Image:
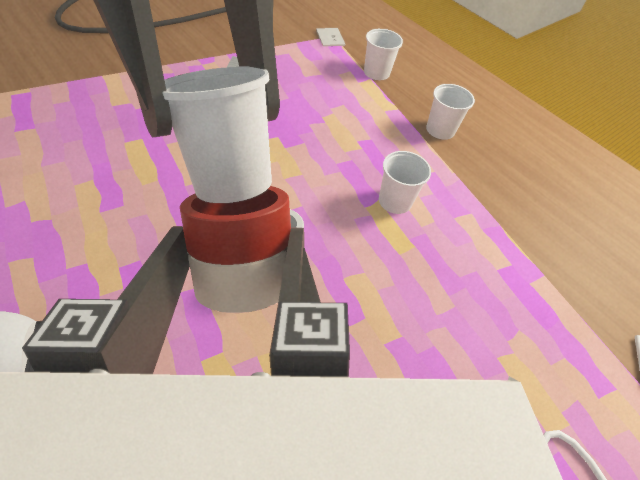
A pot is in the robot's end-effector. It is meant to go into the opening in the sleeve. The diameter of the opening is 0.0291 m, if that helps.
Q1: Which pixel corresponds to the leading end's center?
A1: (233, 185)
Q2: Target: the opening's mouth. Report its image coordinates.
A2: (235, 199)
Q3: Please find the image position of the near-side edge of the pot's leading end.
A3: (236, 201)
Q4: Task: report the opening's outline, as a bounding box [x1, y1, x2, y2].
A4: [191, 186, 278, 215]
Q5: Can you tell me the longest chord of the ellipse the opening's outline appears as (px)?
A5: 87
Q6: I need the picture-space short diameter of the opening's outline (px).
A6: 28
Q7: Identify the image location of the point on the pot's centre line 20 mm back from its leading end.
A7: (222, 128)
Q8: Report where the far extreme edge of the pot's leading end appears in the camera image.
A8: (232, 171)
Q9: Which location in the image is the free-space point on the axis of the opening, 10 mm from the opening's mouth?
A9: (231, 171)
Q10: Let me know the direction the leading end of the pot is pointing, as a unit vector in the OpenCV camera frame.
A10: [0.09, 0.85, 0.52]
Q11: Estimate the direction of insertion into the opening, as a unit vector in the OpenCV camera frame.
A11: [0.03, 0.91, 0.42]
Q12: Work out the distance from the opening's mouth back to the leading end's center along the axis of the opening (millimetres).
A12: 3.5
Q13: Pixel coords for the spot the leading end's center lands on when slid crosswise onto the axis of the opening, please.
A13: (233, 189)
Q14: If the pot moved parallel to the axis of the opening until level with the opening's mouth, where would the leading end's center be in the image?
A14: (235, 195)
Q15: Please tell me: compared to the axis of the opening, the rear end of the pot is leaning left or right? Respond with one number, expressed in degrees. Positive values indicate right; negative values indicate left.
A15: -4
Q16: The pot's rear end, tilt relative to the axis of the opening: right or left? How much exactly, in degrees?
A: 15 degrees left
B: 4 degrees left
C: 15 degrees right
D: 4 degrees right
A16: B
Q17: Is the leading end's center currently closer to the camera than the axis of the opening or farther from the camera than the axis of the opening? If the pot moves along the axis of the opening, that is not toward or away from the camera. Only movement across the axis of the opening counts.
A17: Farther
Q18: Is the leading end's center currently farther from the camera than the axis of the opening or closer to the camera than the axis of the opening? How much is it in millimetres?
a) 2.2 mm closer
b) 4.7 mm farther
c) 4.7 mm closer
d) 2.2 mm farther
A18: b
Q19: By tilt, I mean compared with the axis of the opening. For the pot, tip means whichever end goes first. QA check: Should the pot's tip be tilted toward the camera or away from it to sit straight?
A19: The tip should be tilted 6° toward the camera.
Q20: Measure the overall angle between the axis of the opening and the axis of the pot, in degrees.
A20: 8
